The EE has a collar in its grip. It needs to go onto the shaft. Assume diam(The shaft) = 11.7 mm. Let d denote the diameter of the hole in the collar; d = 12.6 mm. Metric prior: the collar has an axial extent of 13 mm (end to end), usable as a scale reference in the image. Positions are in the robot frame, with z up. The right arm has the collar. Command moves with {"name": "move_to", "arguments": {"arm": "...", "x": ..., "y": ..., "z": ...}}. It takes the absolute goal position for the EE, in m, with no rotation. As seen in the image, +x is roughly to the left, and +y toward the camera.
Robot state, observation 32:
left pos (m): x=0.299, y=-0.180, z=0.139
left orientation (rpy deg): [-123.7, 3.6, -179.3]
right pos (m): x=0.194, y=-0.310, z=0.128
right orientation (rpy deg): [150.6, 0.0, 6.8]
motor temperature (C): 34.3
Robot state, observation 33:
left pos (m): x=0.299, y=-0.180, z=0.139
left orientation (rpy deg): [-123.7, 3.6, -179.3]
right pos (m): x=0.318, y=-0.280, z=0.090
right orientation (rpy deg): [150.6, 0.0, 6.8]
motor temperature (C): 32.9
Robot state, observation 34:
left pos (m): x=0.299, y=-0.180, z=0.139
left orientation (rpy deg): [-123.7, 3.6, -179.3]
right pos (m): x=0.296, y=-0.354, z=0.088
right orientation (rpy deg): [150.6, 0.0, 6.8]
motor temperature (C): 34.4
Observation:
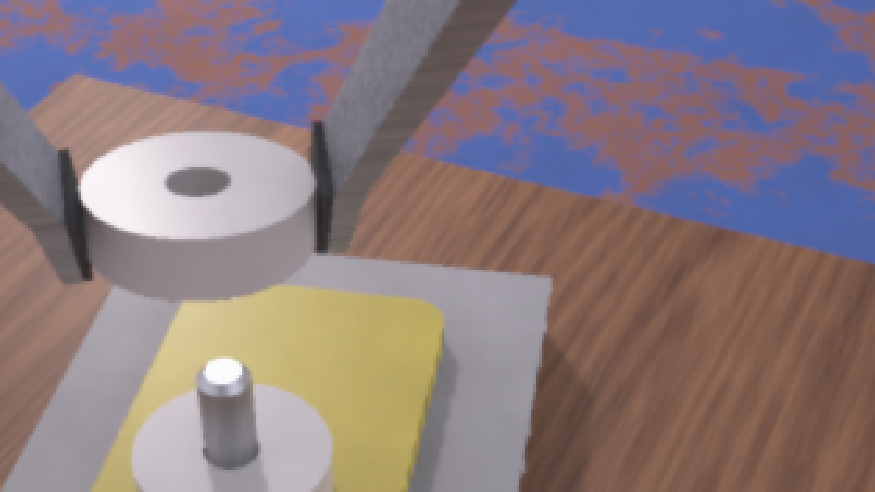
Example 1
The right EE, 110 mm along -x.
{"name": "move_to", "arguments": {"arm": "right", "x": 0.186, "y": -0.354, "z": 0.088}}

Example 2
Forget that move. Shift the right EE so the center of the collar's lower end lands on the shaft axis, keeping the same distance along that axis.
{"name": "move_to", "arguments": {"arm": "right", "x": 0.294, "y": -0.349, "z": 0.088}}
